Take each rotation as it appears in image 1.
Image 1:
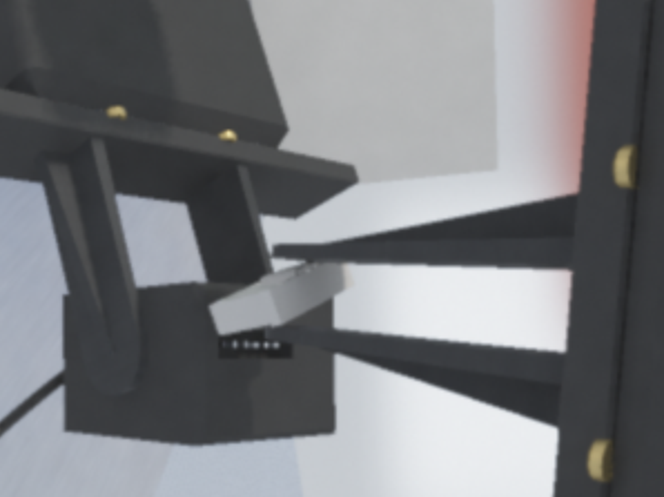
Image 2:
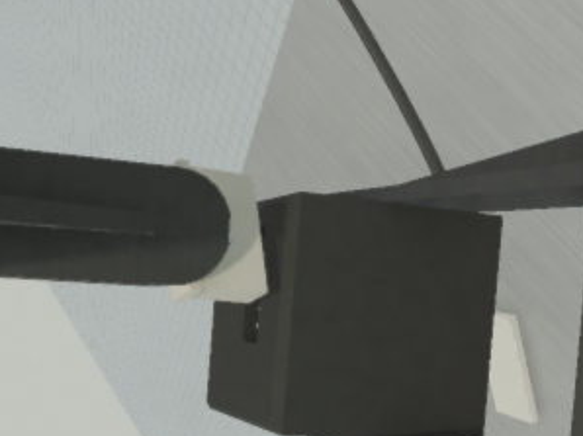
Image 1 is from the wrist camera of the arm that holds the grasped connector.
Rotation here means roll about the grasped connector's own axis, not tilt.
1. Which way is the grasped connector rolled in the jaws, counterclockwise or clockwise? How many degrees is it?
counterclockwise, 19.7°
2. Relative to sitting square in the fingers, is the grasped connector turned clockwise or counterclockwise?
counterclockwise
